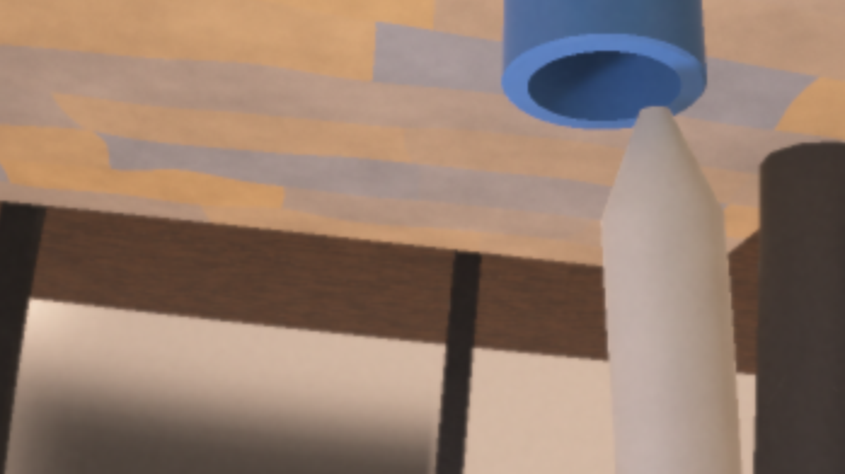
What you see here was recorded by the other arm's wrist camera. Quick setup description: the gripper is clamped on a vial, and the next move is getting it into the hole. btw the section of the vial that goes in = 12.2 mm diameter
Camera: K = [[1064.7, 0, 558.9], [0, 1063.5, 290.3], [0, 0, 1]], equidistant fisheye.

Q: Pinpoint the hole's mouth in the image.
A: x=604, y=88
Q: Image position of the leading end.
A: x=654, y=111
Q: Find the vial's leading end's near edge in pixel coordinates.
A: x=655, y=106
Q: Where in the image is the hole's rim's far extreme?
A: x=607, y=120
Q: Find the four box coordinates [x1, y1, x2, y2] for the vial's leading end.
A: [639, 106, 669, 115]
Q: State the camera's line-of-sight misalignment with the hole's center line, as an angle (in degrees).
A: 63 deg
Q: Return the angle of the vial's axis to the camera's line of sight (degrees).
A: 73 deg
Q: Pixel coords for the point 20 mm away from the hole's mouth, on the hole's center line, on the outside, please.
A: x=607, y=274
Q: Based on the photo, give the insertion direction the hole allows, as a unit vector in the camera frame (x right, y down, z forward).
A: [0.00, -0.96, 0.28]
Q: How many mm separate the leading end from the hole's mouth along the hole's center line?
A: 3.1 mm
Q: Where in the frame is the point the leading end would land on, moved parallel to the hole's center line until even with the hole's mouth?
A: x=653, y=83
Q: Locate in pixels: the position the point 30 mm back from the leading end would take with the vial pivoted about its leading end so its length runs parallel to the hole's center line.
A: x=663, y=407
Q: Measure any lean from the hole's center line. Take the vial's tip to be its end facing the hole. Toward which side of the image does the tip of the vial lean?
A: Left
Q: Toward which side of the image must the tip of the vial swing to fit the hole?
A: Right
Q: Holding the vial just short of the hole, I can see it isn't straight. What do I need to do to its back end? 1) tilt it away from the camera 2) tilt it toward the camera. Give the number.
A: 2
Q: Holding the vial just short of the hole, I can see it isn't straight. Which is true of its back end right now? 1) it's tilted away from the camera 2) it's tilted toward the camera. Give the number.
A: 1
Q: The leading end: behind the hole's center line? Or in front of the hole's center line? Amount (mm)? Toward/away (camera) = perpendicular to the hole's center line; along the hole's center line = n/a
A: in front, 0.7 mm
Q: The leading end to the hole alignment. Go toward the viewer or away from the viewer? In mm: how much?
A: away, 0.7 mm
